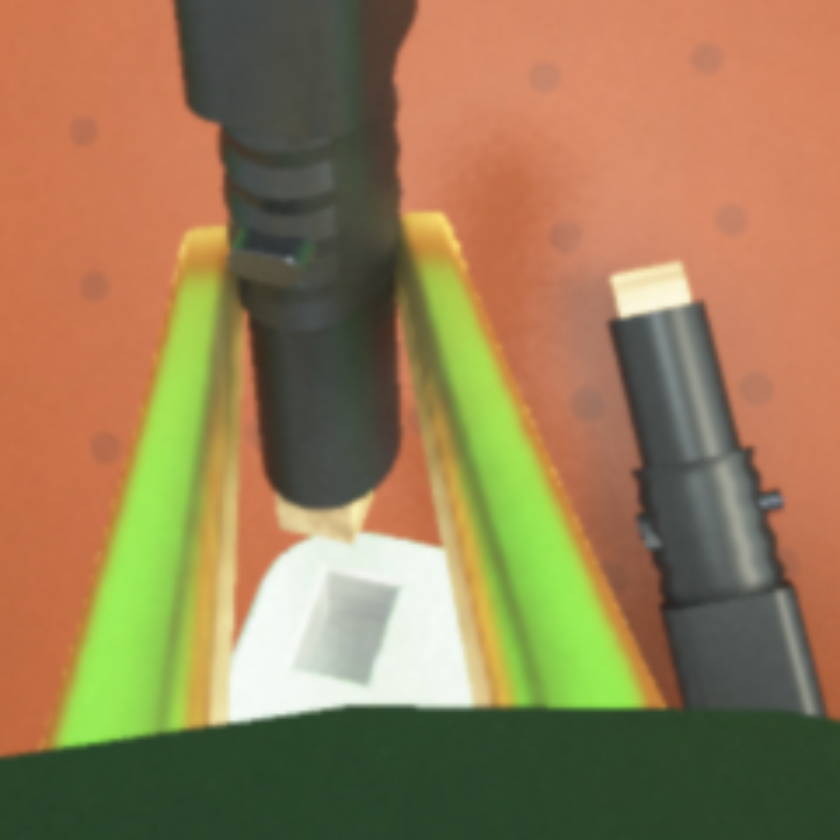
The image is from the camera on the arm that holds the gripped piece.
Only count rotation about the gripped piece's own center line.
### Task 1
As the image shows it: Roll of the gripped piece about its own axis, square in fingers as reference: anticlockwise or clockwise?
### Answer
clockwise

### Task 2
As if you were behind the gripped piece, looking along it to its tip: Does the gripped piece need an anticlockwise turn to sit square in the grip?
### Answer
yes

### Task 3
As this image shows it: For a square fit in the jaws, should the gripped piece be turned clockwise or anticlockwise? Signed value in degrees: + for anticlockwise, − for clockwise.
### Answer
21
